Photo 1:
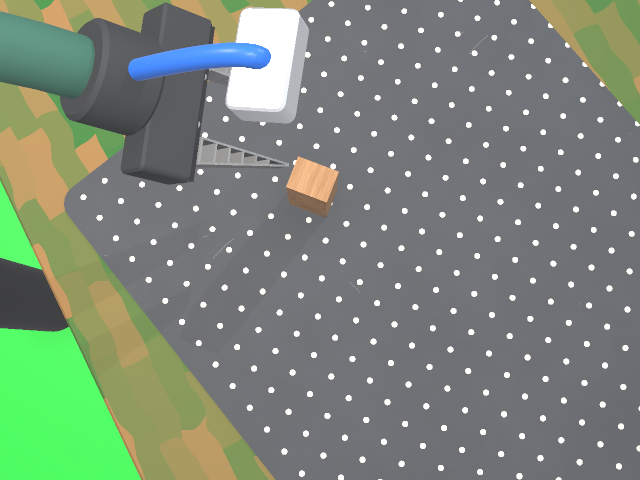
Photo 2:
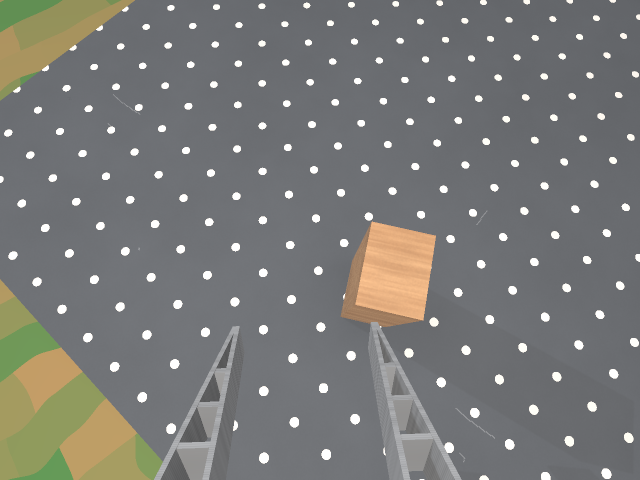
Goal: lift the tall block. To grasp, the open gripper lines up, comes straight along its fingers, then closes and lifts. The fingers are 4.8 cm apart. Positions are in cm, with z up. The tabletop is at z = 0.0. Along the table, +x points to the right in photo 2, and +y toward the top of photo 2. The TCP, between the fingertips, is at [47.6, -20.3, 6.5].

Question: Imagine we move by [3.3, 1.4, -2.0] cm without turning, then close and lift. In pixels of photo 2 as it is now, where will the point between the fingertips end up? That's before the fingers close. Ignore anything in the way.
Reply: [381, 305]

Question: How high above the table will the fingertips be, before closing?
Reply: 4.5 cm

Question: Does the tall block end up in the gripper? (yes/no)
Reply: yes

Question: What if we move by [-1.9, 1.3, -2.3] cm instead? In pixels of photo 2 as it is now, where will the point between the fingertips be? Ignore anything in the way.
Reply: [264, 307]

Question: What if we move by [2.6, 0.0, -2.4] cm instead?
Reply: [365, 337]
